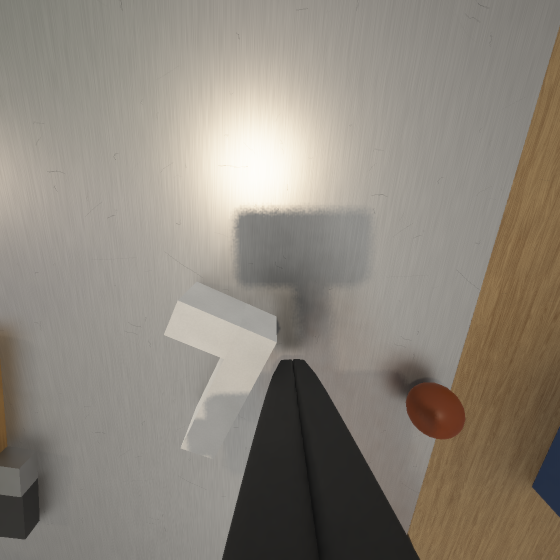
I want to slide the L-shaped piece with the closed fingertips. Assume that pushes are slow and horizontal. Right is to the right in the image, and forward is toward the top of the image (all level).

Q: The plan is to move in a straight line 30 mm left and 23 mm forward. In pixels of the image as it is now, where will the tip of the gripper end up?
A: (241, 327)

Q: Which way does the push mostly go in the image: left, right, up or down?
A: left

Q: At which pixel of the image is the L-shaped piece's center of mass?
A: (224, 363)

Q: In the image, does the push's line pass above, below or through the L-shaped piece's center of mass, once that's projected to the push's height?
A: Above it

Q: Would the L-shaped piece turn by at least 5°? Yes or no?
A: Yes

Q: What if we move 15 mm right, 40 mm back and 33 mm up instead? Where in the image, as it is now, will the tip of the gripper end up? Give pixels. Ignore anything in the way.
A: (324, 466)

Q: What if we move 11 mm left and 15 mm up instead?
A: (274, 378)

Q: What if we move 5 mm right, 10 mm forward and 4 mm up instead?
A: (302, 351)

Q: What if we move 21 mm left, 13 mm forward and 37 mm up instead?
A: (250, 386)
